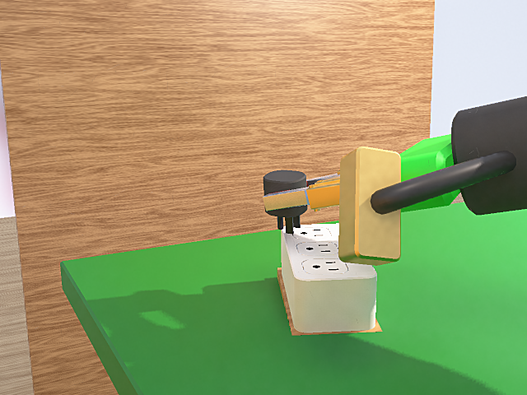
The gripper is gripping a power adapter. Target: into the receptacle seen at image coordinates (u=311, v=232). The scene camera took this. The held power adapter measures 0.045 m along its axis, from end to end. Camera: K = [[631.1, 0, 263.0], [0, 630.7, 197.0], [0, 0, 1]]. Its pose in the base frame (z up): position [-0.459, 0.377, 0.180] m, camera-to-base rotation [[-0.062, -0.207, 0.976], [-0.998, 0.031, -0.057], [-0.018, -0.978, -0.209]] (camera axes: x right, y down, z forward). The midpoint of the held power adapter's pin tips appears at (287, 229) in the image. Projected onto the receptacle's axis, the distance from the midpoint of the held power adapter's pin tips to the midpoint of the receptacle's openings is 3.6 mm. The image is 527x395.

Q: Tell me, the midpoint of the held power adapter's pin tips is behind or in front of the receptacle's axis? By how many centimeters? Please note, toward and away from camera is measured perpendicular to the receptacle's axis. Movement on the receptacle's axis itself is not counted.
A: Hard to tell from this view: probably between 0.90 cm in front and 0.20 cm behind. A closer look or another angle would help.

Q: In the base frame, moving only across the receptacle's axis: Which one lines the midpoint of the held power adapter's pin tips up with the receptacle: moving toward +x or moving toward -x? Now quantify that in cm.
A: Unclear from this view: somewhere between 0.30 cm -x and 0.70 cm +x. A closer look or another angle would help.

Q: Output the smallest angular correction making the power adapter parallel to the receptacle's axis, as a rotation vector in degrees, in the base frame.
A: [3, 3, 0]

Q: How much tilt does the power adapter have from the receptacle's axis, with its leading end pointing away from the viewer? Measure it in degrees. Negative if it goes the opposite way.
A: 3

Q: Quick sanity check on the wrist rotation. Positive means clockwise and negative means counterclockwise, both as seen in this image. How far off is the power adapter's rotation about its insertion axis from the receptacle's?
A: 31°

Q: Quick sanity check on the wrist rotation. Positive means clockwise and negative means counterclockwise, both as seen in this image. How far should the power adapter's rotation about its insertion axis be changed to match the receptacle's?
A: -31°

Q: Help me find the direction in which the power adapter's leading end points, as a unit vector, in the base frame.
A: [0.13, -0.05, -0.99]

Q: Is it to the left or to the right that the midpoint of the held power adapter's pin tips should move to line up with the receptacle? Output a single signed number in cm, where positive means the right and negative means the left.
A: 1.90

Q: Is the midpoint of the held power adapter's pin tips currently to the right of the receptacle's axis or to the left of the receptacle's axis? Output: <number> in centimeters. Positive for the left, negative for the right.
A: 1.90

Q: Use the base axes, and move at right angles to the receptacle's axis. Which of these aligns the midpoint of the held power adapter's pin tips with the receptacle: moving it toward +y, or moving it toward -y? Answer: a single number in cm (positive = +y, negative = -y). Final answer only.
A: -1.92
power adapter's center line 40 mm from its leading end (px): (284, 182)
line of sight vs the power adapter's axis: 67°
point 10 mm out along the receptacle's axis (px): (311, 221)
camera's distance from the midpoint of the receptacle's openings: 50.7 cm
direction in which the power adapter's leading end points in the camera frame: [0.06, 0.94, 0.33]
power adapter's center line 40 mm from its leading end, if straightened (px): (287, 181)
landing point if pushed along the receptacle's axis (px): (287, 234)
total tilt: 4°
